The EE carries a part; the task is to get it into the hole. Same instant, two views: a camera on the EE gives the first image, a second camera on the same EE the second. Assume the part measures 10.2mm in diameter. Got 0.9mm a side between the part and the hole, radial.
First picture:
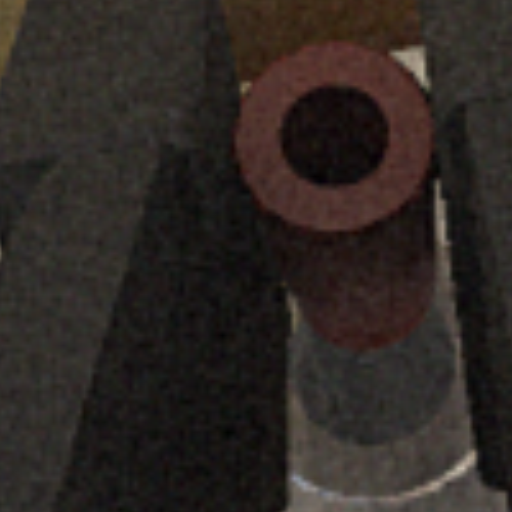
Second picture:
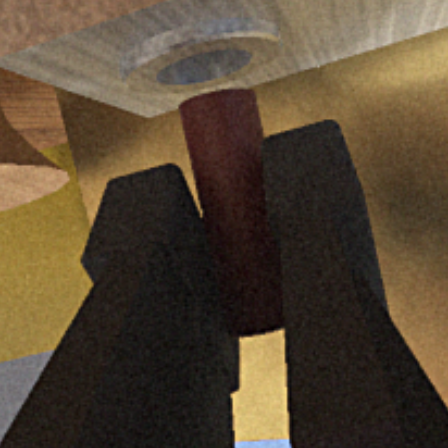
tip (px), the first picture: (364, 278)
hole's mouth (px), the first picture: (371, 359)
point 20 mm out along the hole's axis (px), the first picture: (342, 296)
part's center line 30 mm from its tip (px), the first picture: (335, 138)
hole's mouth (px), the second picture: (204, 68)
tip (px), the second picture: (216, 100)
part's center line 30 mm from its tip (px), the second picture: (265, 323)
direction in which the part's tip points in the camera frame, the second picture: [-0.21, -0.98, 0.00]
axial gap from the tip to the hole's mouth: 3 mm
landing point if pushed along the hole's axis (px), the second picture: (211, 78)
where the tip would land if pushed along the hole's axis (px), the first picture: (367, 288)

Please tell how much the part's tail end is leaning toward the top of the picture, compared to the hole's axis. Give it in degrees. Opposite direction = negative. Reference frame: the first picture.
0

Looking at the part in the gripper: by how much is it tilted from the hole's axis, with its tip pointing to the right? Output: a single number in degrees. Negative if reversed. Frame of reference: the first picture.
-2

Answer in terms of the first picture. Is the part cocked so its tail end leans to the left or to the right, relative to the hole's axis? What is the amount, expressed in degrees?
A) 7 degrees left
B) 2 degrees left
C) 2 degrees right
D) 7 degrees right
C

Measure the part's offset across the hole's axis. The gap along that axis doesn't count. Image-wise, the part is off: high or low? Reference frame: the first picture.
High

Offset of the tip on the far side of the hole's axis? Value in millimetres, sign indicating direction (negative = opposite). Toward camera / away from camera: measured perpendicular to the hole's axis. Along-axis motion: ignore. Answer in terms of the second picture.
+5
